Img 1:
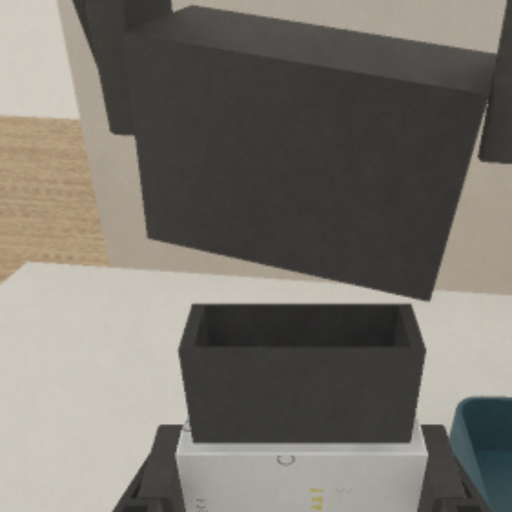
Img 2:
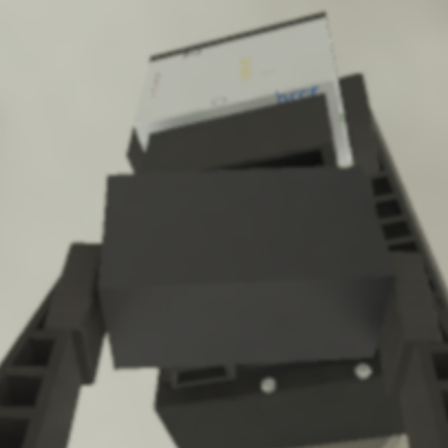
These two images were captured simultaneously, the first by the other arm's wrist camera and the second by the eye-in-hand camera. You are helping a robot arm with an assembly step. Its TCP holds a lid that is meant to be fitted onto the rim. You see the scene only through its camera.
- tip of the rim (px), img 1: (301, 325)
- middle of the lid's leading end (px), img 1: (302, 239)
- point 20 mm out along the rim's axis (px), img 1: (302, 221)
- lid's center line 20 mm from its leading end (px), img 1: (312, 123)
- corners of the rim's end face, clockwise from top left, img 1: (192, 303), (411, 303), (426, 349), (177, 349)
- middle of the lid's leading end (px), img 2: (234, 213)
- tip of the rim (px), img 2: (242, 195)
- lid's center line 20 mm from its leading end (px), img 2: (242, 282)
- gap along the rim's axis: 15 mm
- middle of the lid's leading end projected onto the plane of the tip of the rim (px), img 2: (236, 174)
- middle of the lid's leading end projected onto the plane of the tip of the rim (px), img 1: (302, 310)

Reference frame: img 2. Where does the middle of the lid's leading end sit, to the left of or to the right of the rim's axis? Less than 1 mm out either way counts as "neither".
left

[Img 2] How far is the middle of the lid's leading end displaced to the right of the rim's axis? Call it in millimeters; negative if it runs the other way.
-2

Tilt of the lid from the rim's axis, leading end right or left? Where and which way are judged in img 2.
left

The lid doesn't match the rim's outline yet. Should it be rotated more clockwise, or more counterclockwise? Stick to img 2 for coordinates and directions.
It should be rotated more counterclockwise.

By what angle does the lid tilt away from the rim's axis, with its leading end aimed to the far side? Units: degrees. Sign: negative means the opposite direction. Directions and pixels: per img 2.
-5

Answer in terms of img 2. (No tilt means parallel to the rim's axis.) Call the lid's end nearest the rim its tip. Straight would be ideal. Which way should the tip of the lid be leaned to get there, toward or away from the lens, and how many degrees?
Away from the lens, 5°

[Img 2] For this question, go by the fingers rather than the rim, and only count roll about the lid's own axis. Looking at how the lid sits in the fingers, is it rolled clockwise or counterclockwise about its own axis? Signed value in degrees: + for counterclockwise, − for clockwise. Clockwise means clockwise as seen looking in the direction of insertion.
0

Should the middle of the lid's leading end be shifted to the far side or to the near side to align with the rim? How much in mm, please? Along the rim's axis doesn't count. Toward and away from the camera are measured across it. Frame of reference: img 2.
far side, 6 mm

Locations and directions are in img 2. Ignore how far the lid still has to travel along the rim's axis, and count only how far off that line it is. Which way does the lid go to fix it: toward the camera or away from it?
Away from the camera, 6 mm.

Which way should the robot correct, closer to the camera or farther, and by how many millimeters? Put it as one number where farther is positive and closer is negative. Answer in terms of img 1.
-6 mm
